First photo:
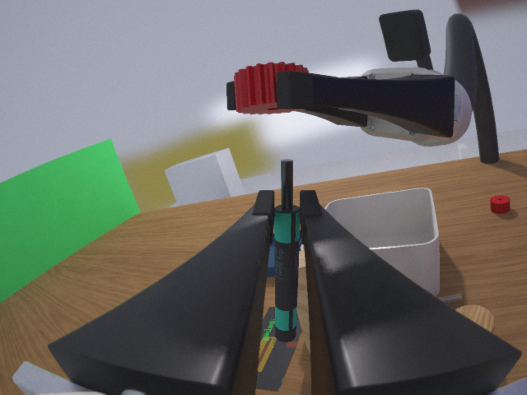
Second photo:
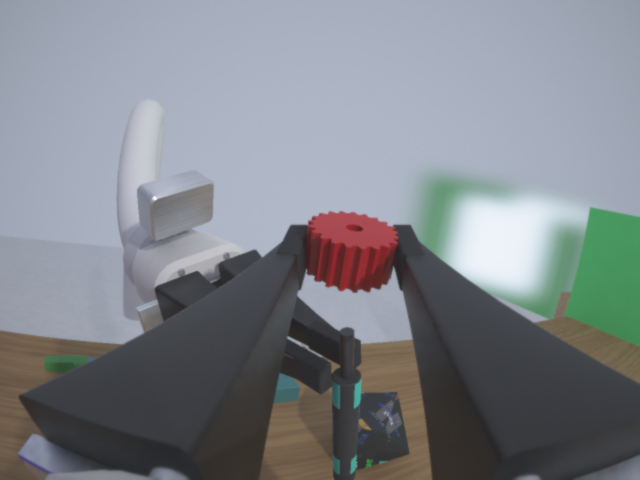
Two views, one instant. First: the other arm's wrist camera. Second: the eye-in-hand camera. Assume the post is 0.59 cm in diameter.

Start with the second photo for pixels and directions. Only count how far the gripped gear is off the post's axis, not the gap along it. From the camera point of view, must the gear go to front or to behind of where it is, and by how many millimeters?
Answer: To front, 7.2 mm
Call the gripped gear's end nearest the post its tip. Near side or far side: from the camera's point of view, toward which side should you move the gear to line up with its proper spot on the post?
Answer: Near side
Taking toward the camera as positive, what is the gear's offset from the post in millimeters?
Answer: -7.2 mm
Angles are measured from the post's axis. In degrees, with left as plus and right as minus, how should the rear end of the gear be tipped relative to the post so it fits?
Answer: +9°
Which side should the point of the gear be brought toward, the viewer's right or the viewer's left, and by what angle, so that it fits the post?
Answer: The viewer's right, 9°
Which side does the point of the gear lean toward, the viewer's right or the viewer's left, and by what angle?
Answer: The viewer's left, 9°
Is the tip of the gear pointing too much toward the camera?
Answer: No
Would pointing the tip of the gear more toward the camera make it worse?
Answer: No
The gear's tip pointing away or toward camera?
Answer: away
